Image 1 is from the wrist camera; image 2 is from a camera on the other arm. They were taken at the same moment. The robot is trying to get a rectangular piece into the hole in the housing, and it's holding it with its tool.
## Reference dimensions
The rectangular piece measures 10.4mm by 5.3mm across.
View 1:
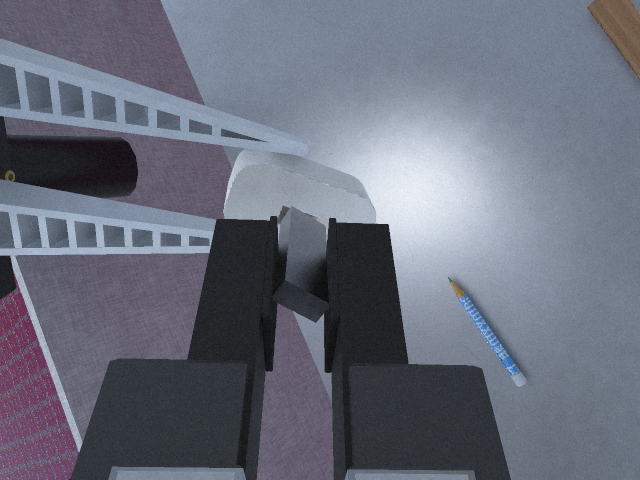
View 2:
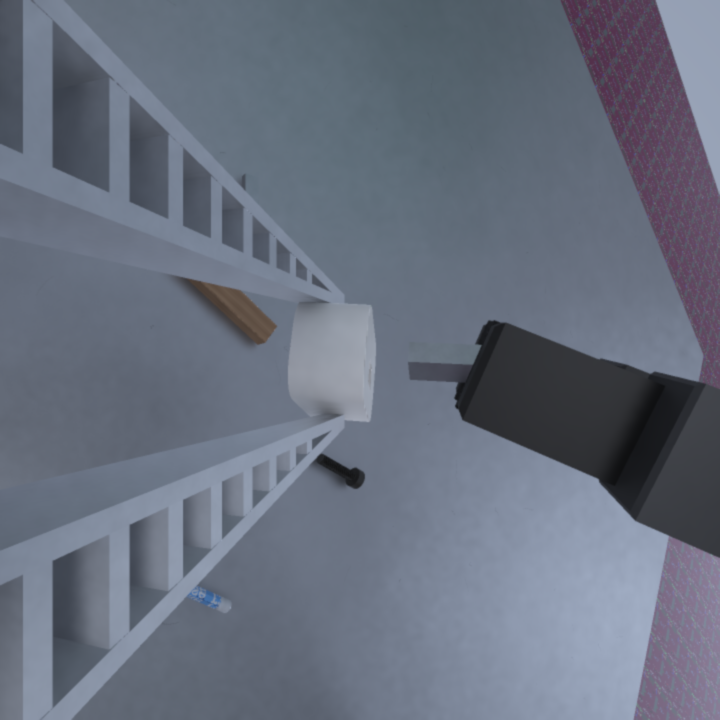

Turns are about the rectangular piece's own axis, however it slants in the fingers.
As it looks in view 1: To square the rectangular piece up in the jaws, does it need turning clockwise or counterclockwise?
counterclockwise
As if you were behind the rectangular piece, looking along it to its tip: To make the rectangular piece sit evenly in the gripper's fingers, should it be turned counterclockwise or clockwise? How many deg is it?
31.1 deg counterclockwise
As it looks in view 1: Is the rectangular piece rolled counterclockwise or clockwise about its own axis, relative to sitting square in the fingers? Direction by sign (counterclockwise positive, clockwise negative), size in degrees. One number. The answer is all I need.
-31.1
